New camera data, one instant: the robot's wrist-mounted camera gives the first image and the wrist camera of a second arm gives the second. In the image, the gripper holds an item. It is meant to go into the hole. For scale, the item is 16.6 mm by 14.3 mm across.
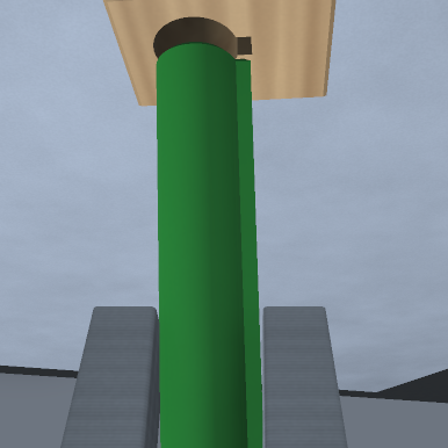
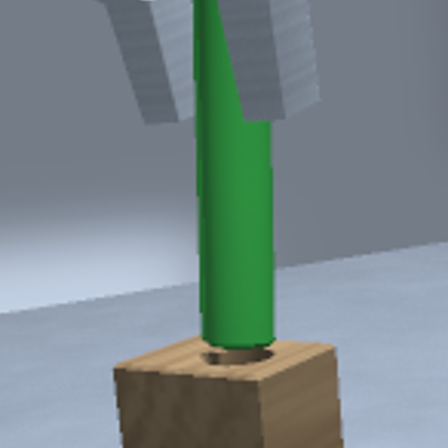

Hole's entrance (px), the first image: (196, 48)
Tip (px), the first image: (196, 62)
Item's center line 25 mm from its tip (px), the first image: (199, 197)
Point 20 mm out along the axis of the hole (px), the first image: (196, 149)
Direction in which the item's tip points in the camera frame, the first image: [-0.03, -0.99, 0.15]
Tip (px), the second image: (241, 345)
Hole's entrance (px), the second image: (239, 356)
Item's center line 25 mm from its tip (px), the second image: (238, 224)
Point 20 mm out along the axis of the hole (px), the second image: (230, 261)
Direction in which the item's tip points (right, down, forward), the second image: [0.01, 0.99, 0.12]
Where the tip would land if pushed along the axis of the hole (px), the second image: (242, 355)
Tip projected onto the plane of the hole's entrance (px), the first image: (196, 52)

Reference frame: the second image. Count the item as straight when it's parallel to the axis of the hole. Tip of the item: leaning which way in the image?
Left

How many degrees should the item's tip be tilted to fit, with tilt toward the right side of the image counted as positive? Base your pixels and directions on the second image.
4°

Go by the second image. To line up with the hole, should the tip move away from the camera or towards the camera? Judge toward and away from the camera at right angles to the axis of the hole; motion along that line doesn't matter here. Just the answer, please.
Towards

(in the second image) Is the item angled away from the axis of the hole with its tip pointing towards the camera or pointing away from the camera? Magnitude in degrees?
5° towards

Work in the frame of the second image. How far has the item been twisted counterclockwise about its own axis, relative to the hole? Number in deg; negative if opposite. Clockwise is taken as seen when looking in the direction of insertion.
-3

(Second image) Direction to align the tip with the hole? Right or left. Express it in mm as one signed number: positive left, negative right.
0.6

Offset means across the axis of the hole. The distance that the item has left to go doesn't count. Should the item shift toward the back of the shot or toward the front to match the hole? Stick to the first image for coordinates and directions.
Toward the front
